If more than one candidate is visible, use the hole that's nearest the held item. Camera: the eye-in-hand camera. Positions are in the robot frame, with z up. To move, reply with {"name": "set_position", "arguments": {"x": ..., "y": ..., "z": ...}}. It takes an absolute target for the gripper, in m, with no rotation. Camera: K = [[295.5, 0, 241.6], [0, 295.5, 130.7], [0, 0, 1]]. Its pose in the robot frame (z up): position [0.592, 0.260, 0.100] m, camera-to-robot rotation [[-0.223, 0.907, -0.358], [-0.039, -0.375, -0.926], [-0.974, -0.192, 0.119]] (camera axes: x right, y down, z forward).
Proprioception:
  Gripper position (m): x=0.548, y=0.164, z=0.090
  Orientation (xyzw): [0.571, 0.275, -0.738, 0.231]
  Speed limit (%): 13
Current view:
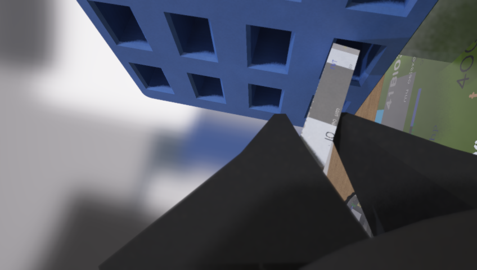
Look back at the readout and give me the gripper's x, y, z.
x=0.548, y=0.164, z=0.090
